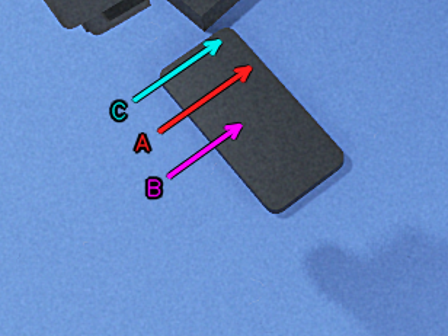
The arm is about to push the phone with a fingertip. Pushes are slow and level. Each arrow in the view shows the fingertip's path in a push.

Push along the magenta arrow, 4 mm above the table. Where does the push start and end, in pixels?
From (169, 176) to (239, 125)

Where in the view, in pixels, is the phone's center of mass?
(250, 117)

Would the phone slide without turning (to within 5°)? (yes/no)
yes
